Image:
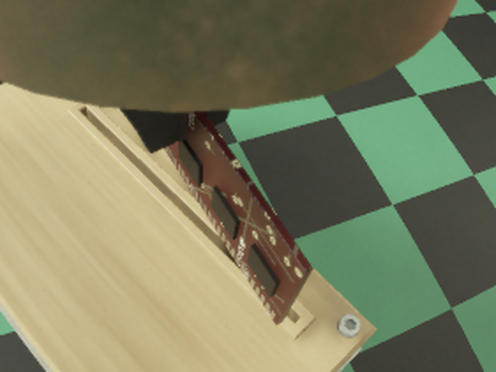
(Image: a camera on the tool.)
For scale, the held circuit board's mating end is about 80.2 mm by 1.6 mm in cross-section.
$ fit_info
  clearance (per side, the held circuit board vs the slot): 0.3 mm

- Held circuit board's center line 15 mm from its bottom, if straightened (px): (189, 138)
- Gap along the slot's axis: 8 mm
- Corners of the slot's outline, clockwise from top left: (82, 112), (88, 108), (297, 313), (291, 319)
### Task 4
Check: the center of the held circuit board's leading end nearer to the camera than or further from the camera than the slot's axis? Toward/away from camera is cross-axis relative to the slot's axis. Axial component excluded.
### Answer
Further
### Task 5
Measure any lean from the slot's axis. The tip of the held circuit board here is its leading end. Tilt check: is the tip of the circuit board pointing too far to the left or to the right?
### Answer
right
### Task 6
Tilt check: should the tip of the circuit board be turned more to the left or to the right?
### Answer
left
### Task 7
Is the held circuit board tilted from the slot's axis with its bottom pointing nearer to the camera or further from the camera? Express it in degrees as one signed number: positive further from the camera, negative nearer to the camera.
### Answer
2
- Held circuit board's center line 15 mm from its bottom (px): (186, 141)
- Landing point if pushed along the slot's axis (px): (184, 197)
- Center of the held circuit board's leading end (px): (186, 178)
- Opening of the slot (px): (179, 202)
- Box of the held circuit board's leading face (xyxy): [114, 71, 277, 318]
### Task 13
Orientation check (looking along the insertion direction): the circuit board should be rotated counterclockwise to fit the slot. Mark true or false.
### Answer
True
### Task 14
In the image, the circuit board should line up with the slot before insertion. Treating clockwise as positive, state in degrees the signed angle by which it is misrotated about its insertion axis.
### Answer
+13°
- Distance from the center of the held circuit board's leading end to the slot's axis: 2 mm
